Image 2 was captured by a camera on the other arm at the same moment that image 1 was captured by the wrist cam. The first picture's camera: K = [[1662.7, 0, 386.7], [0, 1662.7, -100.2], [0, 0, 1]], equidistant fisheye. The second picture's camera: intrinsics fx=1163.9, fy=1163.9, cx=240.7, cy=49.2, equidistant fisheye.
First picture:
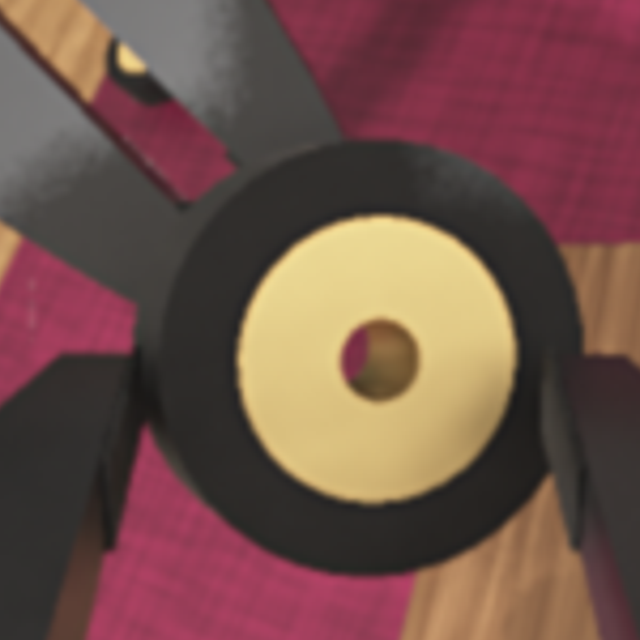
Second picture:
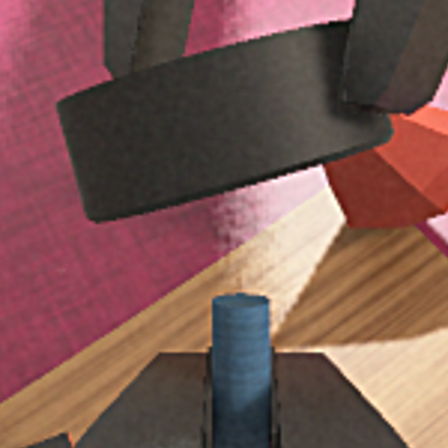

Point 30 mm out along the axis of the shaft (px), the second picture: [241, 4]
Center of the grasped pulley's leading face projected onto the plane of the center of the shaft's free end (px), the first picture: [331, 322]
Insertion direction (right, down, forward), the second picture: [0.00, 1.00, 0.04]
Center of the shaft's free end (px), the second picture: [241, 300]
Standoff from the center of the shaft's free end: 11.3 mm
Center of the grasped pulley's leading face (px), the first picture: [332, 347]
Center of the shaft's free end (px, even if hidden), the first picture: [285, 277]
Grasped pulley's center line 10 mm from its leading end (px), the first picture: [368, 357]
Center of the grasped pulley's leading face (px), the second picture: [242, 182]
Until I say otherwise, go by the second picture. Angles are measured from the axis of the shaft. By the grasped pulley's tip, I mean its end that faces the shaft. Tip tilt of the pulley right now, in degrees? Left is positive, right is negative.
-16°
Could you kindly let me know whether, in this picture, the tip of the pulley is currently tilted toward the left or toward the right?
The tip is tilted toward the right.
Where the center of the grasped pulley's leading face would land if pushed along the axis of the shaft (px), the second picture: [242, 287]
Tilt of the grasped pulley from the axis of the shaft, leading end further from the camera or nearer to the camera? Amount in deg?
7 deg nearer
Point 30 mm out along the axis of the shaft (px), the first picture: [277, 343]
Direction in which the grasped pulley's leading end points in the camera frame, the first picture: [-0.31, 0.18, 0.93]
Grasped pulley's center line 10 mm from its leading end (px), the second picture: [216, 91]
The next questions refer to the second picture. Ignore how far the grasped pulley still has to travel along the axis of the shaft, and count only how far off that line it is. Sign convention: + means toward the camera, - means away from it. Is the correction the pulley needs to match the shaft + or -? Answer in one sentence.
The correction is +.
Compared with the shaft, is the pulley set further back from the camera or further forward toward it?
Further back
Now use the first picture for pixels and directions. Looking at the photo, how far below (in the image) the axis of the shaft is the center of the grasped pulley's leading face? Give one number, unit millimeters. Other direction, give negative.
4.1
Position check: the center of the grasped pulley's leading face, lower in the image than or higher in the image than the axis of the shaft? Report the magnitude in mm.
4.1 mm lower
